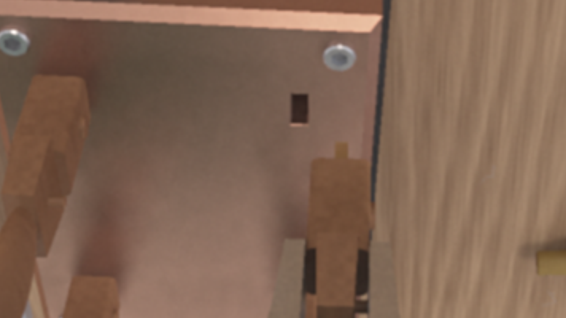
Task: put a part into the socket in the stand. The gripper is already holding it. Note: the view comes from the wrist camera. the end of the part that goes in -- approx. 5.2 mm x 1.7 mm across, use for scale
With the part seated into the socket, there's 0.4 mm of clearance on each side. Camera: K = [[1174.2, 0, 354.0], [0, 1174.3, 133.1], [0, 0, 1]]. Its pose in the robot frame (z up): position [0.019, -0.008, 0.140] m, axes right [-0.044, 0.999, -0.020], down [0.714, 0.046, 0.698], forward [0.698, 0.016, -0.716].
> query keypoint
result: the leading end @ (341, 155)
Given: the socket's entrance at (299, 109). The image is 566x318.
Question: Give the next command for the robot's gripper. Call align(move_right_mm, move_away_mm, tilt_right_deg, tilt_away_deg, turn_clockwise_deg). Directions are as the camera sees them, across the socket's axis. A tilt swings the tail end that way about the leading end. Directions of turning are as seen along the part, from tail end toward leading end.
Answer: align(-6.0, 6.7, 0, 0, 1)
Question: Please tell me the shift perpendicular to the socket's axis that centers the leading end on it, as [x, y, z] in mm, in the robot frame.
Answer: [6.6, -6.2, 0.0]
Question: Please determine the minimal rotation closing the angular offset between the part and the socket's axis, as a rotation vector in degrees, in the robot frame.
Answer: [0, 0, 0]
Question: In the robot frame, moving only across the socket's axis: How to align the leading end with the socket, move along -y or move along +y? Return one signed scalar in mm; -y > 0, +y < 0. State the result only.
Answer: 6.2
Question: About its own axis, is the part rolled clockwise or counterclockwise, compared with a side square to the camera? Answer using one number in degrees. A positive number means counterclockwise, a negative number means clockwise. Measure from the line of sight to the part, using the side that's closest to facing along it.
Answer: 1
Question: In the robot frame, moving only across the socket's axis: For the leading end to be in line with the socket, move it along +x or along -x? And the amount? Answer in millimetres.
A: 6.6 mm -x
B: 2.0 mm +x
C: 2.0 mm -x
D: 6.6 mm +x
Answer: D
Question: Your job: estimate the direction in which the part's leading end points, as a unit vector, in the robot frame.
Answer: [0.00, 0.00, -1.00]
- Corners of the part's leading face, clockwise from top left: (335, 140), (348, 141), (347, 169), (334, 169)
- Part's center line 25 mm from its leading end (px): (335, 311)
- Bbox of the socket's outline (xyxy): [290, 93, 308, 125]
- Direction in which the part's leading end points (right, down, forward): [0.02, -0.70, 0.72]
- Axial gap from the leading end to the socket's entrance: 15.2 mm
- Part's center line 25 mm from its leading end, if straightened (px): (335, 311)
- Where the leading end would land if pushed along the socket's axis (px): (344, 77)
